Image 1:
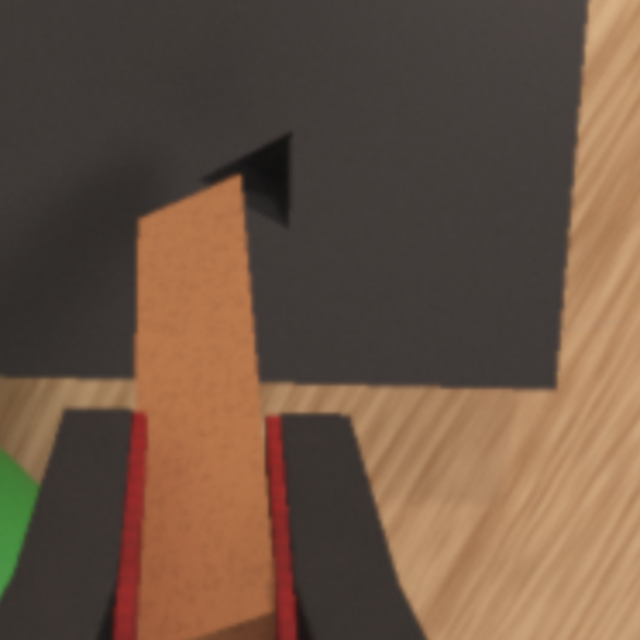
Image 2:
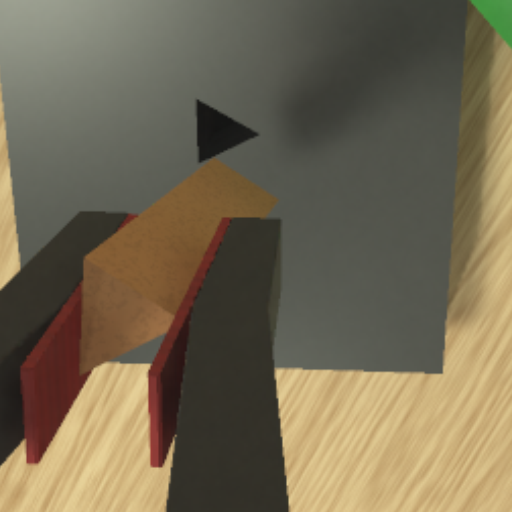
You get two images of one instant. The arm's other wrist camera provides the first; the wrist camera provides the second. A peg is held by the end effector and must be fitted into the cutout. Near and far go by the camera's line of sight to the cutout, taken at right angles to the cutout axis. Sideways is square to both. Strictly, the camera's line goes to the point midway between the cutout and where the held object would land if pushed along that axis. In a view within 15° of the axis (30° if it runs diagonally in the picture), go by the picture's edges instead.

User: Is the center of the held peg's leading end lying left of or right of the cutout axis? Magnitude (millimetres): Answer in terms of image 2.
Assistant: Right, 8.2 mm
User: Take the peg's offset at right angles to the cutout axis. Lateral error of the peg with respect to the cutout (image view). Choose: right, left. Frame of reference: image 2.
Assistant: Right
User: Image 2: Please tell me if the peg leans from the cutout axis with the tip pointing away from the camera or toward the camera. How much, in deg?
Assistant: Away, 14°
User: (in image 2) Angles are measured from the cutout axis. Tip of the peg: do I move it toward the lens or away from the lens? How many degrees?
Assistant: Toward the lens, 14°
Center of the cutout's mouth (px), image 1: x=259, y=180
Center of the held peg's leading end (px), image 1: x=205, y=219
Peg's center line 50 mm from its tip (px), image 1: x=223, y=593
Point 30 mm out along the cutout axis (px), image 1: x=268, y=287
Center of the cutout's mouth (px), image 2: x=218, y=132
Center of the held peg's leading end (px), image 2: x=234, y=197
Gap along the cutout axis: 19.2 mm
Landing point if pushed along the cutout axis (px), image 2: x=254, y=148
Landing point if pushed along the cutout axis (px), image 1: x=206, y=158
